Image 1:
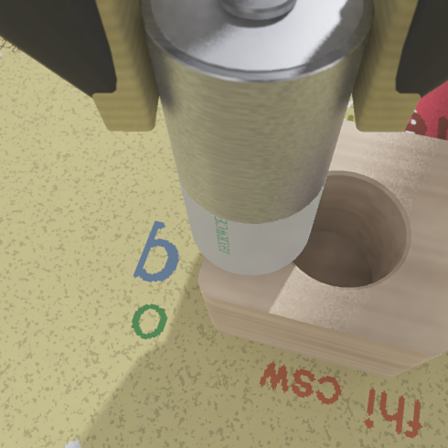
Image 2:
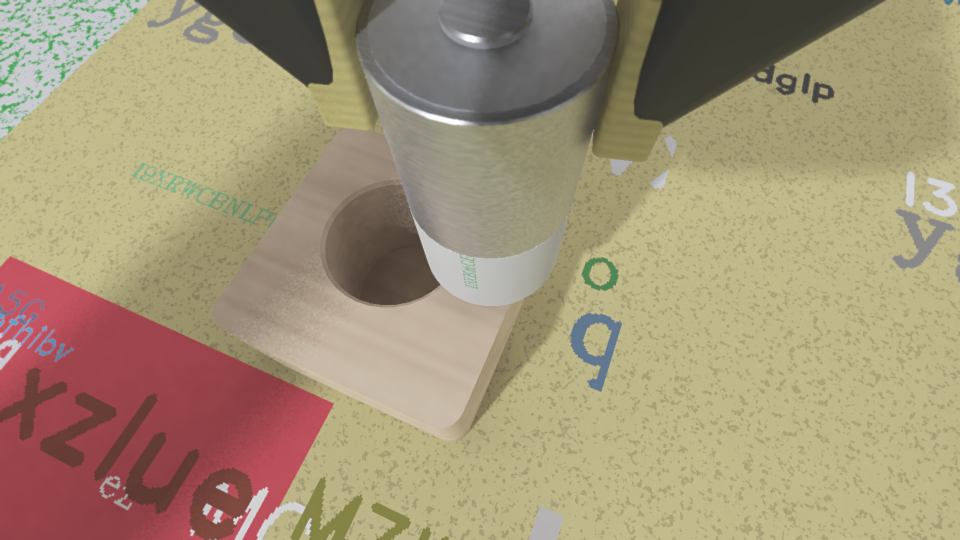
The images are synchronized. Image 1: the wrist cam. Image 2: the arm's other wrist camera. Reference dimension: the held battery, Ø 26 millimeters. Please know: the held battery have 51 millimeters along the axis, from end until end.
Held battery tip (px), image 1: (250, 220)
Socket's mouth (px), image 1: (343, 226)
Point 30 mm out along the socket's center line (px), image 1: (380, 138)
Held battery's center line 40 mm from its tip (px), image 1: (255, 69)
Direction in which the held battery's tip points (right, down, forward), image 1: [-0.01, 0.44, 0.90]
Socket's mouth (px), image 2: (392, 239)
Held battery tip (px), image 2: (491, 244)
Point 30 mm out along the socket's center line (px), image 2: (355, 142)
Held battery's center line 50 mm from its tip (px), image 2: (486, 17)
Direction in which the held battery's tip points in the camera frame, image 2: [0.03, 0.39, 0.92]
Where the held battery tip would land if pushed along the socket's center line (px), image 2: (491, 251)
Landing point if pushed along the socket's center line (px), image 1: (250, 226)
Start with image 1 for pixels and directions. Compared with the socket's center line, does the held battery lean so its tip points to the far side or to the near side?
Near side
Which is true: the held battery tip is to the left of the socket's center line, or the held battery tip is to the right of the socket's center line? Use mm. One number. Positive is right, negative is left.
-20.0
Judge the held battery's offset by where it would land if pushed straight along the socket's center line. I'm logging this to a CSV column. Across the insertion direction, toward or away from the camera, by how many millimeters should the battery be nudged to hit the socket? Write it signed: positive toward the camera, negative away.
-4.7
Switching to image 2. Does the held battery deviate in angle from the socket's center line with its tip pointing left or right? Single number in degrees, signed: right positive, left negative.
2
